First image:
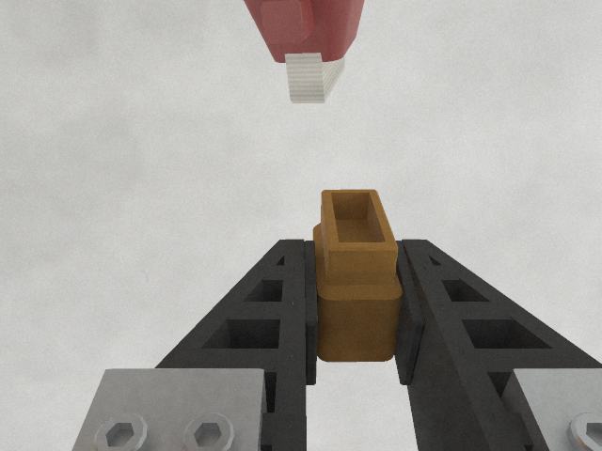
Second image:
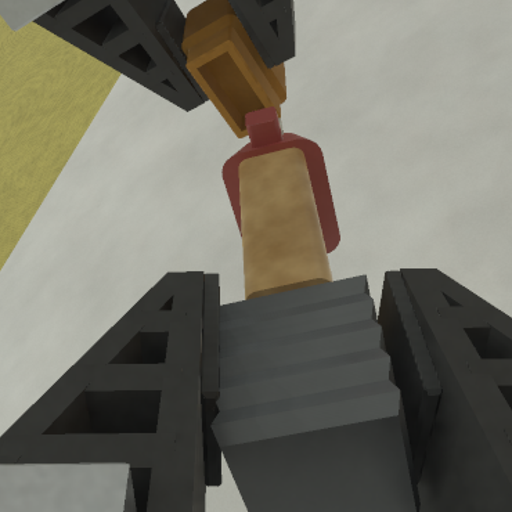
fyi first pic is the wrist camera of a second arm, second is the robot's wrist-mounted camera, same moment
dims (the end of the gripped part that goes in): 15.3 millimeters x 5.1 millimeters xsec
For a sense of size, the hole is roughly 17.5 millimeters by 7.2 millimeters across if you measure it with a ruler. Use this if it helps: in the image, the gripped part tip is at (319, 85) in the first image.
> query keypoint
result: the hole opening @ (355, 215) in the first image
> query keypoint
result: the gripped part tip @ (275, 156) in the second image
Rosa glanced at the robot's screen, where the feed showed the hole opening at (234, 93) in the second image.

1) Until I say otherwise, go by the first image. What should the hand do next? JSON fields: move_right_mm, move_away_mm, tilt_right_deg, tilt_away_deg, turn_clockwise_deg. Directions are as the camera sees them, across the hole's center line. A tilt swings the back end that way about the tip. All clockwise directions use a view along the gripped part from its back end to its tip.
{"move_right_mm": 6.7, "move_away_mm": -4.1, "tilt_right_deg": 5, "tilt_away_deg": 6, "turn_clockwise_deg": -17}
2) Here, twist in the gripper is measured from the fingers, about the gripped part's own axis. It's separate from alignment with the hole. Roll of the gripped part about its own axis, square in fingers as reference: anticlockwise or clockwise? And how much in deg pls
15° anticlockwise
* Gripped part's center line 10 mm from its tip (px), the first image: (314, 18)
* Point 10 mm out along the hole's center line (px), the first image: (359, 160)
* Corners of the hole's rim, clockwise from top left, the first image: (330, 192), (369, 192), (385, 242), (339, 242)
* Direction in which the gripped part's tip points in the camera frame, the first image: [0.10, 0.82, 0.57]
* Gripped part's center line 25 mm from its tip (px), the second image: (287, 235)
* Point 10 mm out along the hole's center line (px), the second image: (233, 120)
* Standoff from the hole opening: 20.7 mm
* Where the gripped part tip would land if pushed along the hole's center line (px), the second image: (272, 96)
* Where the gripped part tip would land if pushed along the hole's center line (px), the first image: (317, 202)
